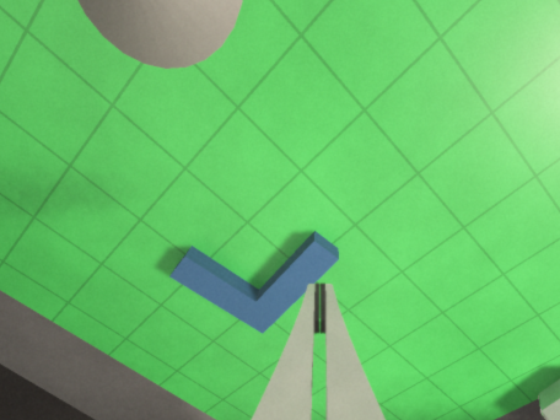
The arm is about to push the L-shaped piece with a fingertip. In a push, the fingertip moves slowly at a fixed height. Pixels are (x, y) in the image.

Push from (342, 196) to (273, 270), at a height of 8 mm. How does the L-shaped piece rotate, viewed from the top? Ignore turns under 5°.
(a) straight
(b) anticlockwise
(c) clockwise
a
